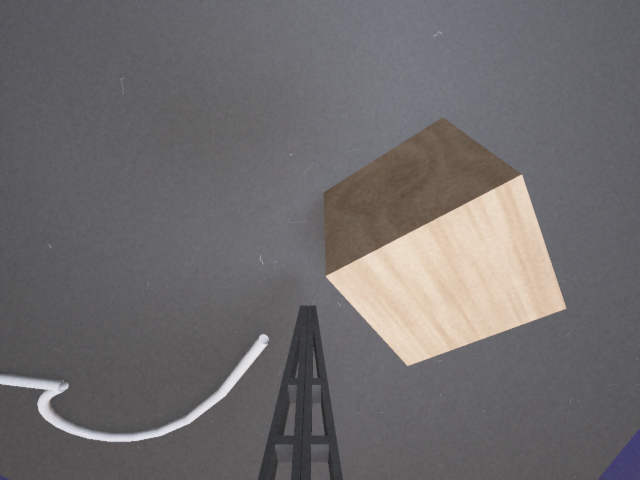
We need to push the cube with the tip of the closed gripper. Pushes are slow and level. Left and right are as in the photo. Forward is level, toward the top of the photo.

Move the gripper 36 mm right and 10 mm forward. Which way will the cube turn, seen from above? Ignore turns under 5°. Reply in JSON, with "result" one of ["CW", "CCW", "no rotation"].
{"result": "CCW"}
